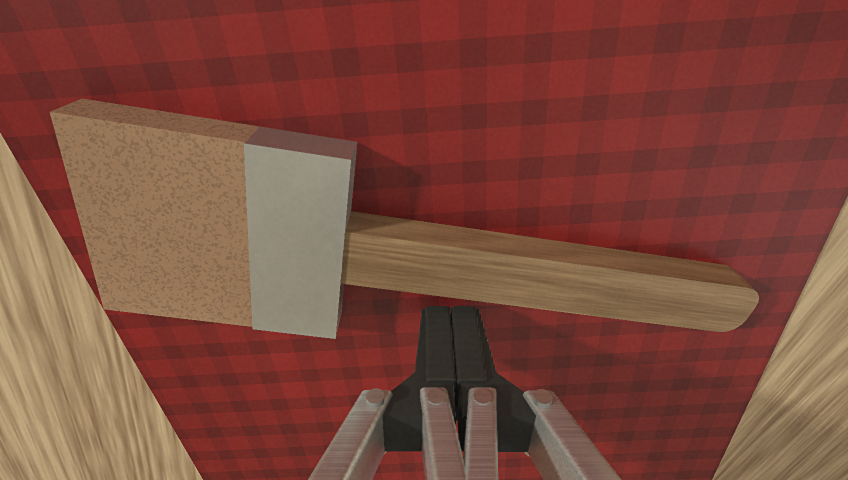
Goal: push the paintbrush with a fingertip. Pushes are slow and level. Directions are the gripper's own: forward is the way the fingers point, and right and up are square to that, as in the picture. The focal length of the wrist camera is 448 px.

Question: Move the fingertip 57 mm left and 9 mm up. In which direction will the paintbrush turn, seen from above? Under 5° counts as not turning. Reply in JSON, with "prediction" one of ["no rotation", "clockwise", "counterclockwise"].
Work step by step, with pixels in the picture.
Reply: The push goes from [449, 326] to [269, 303].
In the picture, it goes mostly left.
The center of mass is at [349, 248].
The push's line passes below the center of mass.
Pushing left, below the center of mass, turns it clockwise.
Answer: {"prediction": "clockwise"}
